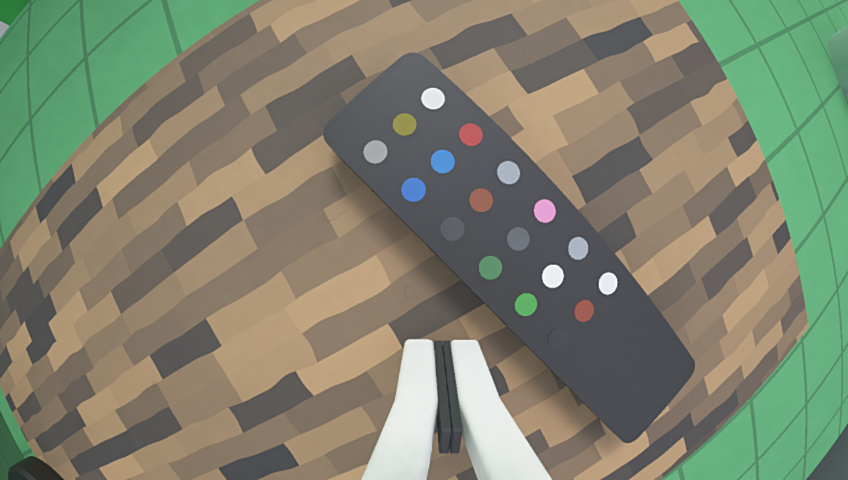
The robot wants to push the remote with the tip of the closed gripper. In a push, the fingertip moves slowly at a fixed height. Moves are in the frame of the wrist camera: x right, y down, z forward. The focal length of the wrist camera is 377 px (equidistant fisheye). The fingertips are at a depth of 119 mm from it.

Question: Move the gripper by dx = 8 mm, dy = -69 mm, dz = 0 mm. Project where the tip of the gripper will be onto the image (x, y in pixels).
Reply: (467, 140)

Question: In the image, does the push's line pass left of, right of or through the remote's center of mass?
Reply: Left of it

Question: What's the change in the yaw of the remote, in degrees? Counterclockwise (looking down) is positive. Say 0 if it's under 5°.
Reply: -26

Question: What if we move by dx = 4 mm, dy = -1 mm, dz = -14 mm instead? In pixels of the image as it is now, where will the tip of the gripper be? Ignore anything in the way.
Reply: (456, 363)

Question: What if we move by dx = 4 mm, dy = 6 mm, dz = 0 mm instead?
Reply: (453, 368)

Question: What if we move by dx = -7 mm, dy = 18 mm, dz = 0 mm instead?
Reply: (420, 402)
